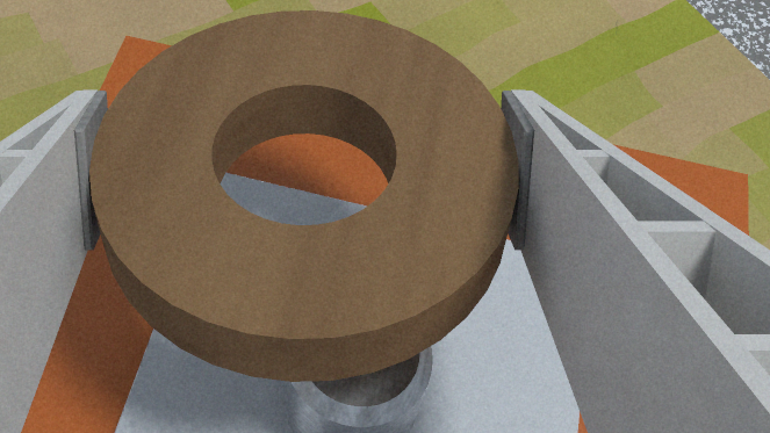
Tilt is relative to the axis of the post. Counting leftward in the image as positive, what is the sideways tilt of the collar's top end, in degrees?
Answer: 3°
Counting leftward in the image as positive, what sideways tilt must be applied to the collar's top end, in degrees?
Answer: -3°
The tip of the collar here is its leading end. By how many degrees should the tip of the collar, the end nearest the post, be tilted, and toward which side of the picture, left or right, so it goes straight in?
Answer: 3° to the left
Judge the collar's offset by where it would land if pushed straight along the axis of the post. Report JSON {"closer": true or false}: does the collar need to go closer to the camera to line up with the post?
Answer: {"closer": true}
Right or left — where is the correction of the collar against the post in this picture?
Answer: Right
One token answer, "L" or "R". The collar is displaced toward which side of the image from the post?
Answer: L
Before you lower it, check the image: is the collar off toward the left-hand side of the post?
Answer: Yes
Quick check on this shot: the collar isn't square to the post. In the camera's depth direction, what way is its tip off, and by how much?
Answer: Toward the camera, 7°
